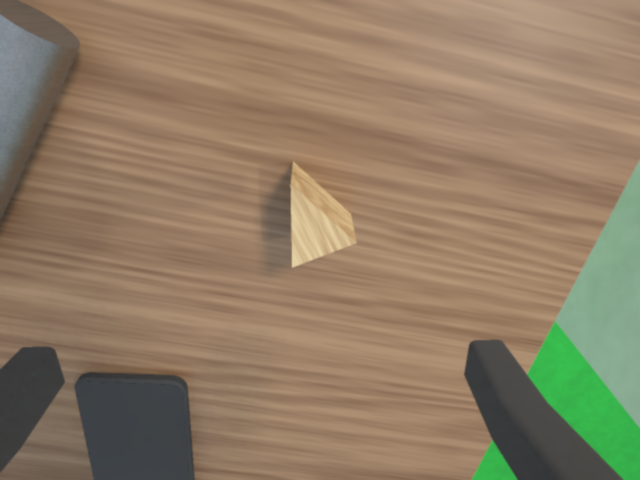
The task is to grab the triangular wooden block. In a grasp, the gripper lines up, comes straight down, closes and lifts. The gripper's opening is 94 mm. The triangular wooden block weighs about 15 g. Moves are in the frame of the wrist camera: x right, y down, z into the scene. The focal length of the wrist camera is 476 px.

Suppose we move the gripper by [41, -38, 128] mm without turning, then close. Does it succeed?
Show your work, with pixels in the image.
Open fingertips: [281, 222] and [468, 220]
Their height above the table: 24 mm
Way in: clear.
The fingers overlap it by 13 mm from their tips.
Width at the pads: 30 mm
Once gripped, the pads press on it about 25° from head-on.
Weight: about 15 g
Center of mass: [313, 217], 3 mm horizontally from the middle of where it's gripped
The pads can hold that.
Answer: Yes.

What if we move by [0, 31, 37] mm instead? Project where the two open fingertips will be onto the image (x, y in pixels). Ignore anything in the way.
[125, 435] and [429, 429]
